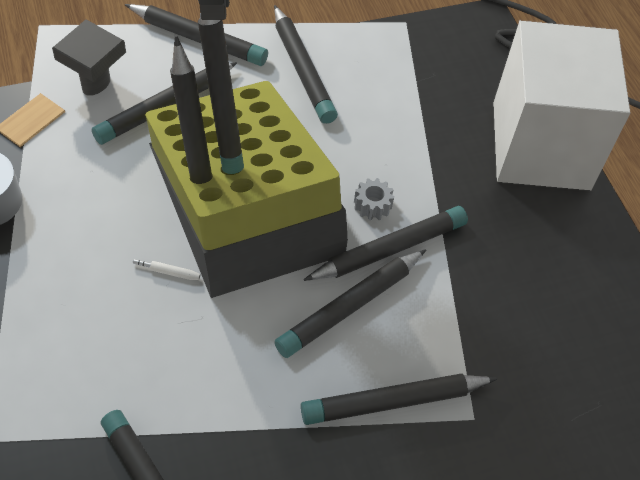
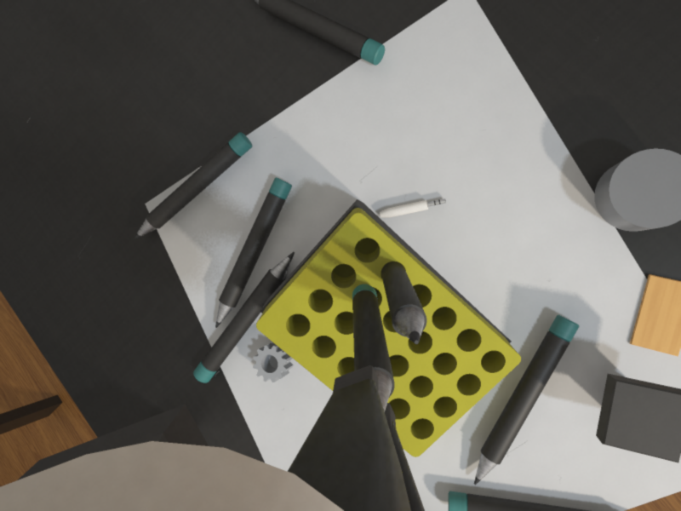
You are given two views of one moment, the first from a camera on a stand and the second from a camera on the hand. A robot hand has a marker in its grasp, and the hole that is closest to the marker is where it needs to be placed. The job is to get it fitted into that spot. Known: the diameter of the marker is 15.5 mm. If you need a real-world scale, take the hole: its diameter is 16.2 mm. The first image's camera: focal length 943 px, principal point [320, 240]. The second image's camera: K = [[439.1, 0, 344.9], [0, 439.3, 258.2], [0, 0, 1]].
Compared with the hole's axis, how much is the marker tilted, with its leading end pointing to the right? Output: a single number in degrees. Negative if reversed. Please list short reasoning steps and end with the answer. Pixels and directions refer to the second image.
Leading end at [364, 295]
50 mm back along its center line: [367, 324]
If it were straight, that would be at [366, 323]
The difference has a component of 1.6 px to the right
At about 1.9 px/mm, that's 1.6 / 1.9 = 0.8 mm
Its tail end leans asin(0.8 / 50) = 1° that way, so its leading end points to the left
=> -1
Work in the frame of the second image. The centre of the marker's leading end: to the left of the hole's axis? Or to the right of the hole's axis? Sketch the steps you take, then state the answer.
Leading end at [364, 295], hole at [369, 298]
Gap along the axis ≈ 2.8 mm
Pushed straight in, it lands at [364, 293]
Its miss has a component of 5.0 px to the left
Scale that way ≈ 1.56 px/mm
Offset = 5.0 / 1.56 = 3.2 mm
=> Left
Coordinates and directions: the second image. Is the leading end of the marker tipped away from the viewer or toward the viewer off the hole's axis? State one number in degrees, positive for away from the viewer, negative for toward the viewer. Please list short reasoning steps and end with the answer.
If it were straight, the marker would be seen about 17° from end-on
It's seen about 18° from end-on
Its tail end leans 18 - 17 = 1° away from the viewer, so its leading end points toward the viewer
=> -1
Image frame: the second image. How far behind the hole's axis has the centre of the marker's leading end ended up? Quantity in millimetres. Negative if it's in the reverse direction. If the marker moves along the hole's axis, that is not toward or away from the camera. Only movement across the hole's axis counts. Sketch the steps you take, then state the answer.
The second image: leading end at [364, 295], hole at [369, 298]
The first image: leading end at [233, 168], hole at [231, 168]
Let g be the gap along the axis, d the offset away from the second image's camera, and s the offset to the right in the second image
s ≈ -3.2 mm
In the second image it looks -2.5 mm out along the axis: 0.3 g + 0.95 d + 0.02 s = -2.5
In the first image it looks -0.3 mm out along the axis: 0.82 g + 0.49 d + 0.28 s = -0.3
Solving: g = 2.8 mm, d = -3.4 mm
=> -3.4
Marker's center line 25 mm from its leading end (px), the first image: [228, 138]
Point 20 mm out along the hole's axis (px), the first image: [228, 144]
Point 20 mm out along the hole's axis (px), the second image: [370, 308]
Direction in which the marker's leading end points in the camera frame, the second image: [0.01, -0.23, 0.97]
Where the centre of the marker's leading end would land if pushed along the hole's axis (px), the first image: [233, 171]
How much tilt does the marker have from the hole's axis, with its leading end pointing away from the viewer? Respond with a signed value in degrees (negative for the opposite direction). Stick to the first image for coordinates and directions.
-1
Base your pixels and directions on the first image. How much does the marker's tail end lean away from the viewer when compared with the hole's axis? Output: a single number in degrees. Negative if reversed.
1
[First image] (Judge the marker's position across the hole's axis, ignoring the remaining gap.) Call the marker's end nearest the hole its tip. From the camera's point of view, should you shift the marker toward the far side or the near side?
The far side
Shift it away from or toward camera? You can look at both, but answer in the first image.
Away
